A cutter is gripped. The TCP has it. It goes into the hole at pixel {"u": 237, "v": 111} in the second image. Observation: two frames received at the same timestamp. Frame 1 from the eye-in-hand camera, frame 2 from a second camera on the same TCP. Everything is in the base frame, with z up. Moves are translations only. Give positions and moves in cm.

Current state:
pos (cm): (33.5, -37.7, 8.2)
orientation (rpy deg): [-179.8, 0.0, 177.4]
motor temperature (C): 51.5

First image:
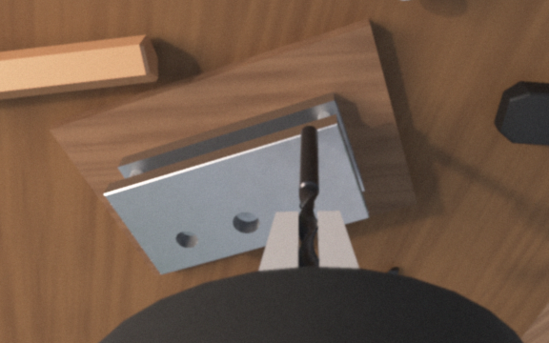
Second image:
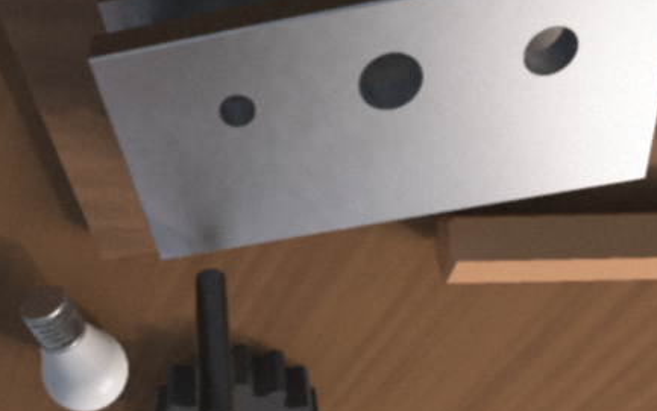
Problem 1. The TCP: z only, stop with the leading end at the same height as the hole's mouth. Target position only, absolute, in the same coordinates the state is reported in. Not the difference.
(33.5, -37.7, 7.8)
